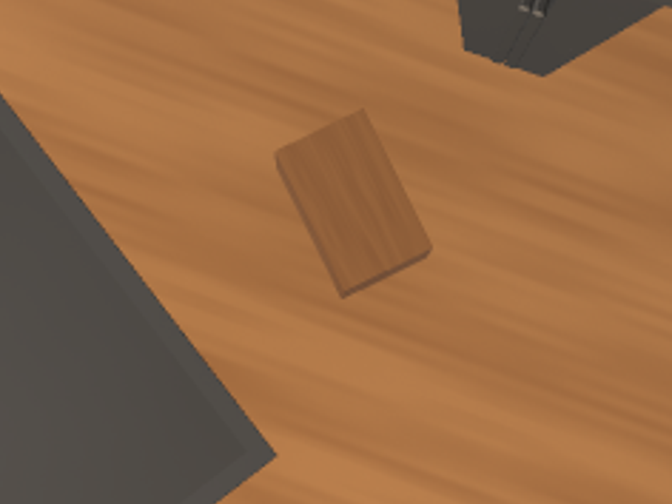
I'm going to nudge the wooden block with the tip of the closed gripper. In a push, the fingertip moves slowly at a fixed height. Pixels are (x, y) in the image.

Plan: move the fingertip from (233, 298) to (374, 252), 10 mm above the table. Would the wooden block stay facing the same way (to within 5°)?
No
